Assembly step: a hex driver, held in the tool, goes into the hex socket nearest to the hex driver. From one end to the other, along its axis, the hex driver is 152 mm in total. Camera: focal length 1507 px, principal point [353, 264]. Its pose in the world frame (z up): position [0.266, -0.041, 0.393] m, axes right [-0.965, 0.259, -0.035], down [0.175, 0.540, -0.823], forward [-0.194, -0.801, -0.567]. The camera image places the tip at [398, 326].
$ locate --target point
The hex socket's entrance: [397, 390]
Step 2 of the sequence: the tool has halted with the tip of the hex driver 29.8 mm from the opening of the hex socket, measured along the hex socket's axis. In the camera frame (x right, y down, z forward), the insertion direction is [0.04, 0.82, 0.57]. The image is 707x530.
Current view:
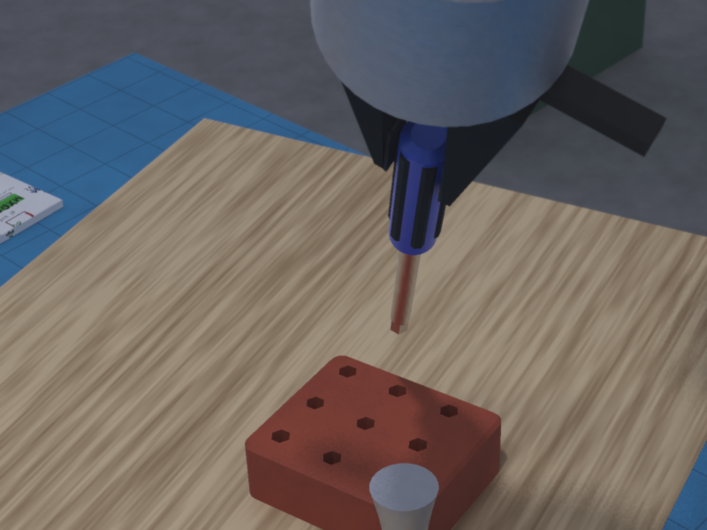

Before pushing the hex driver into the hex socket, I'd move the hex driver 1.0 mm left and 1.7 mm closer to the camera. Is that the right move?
Not yet. Tilt the hex driver's top 4 deg left and 32 deg farther from the camera, pivoting on its tip. Then make that move, and push it straight in.
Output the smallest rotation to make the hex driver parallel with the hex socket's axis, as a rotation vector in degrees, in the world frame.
[32, -5, 0]
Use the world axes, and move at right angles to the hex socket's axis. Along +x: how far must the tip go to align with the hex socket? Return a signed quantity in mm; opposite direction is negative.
1.4
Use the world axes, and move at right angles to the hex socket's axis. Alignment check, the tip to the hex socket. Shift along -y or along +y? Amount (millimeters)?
1.3 mm +y
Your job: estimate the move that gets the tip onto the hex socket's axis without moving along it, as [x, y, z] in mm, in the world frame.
[1.4, 1.3, 0.0]
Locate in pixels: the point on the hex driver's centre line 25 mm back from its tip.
[402, 301]
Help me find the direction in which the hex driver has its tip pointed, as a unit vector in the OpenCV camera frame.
[-0.03, 0.39, 0.92]
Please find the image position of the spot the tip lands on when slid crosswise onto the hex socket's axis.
[396, 328]
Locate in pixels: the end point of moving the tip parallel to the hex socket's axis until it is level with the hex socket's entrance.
[400, 388]
